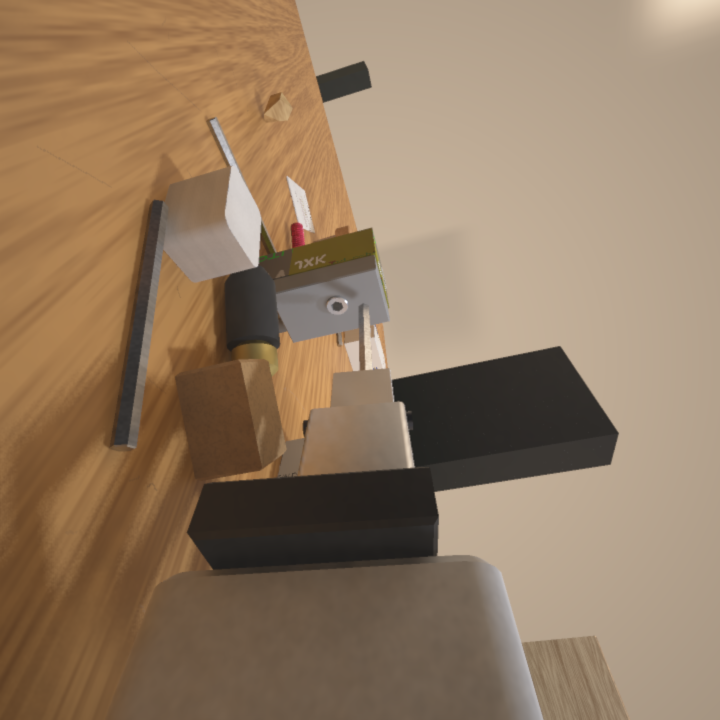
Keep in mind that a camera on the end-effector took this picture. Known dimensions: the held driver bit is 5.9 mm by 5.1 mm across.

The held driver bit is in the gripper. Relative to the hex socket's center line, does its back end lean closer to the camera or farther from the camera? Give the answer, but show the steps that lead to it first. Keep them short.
Leading end at (363, 307)
30 mm back along its center line: (365, 342)
If it were straight, that would be at (366, 348)
The difference has a component of 6.0 px closer to the camera
At about 1.69 px/mm, that's 6.0 / 1.69 = 3.6 mm
Its back end leans asin(3.6 / 30) = 7° that way, so its leading end points farther from the camera
=> Closer
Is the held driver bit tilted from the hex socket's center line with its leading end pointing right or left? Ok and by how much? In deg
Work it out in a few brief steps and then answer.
Leading end at (363, 307)
30 mm back along its center line: (365, 342)
If it were straight, that would be at (366, 348)
The difference has a component of 1.7 px left
At about 2.27 px/mm, that's 1.7 / 2.27 = 0.7 mm
Its back end leans asin(0.7 / 30) = 1° that way, so its leading end points right
=> 1° right
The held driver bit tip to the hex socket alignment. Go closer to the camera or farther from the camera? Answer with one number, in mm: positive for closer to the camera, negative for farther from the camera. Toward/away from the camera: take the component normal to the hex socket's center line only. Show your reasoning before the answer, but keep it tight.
Leading end at (363, 307), hex socket at (337, 306)
Gap along the axis ≈ 6.2 mm
Pushed straight in, it lands at (363, 300)
Its miss has a component of 5.2 px closer to the camera
Scale that way ≈ 1.6 px/mm
Offset = 5.2 / 1.6 = 3.2 mm
=> -3.2
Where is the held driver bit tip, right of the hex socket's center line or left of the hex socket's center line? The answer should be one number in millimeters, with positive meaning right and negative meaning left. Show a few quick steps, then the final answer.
Leading end at (363, 307), hex socket at (337, 306)
Gap along the axis ≈ 6.2 mm
Pushed straight in, it lands at (363, 300)
Its miss has a component of 26.2 px right
Scale that way ≈ 1.95 px/mm
Offset = 26.2 / 1.95 = 13.4 mm
=> 13.4
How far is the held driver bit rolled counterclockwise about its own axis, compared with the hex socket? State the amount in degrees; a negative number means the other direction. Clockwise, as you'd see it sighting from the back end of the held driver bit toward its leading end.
-9
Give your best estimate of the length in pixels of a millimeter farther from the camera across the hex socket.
1.6
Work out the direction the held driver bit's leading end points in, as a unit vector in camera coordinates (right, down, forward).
[-0.01, -0.61, 0.80]
